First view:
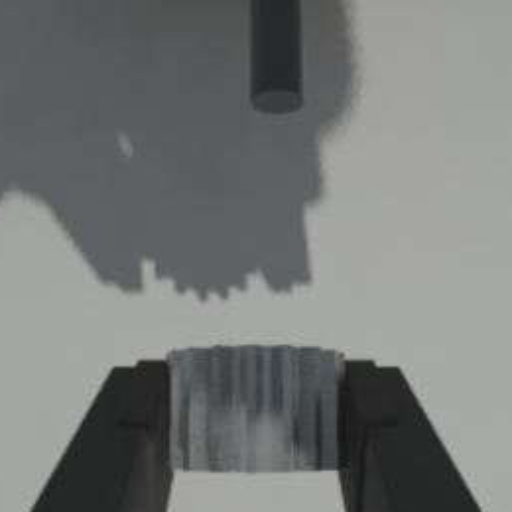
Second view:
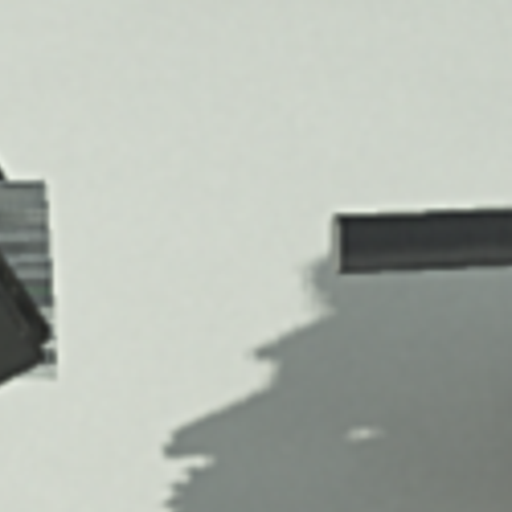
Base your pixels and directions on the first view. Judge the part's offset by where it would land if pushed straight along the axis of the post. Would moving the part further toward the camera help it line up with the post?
Yes
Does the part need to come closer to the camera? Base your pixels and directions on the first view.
Yes.
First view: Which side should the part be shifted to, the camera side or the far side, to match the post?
The camera side, 5.1 mm.
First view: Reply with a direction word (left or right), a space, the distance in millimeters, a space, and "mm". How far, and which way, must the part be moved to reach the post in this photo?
right 3.8 mm
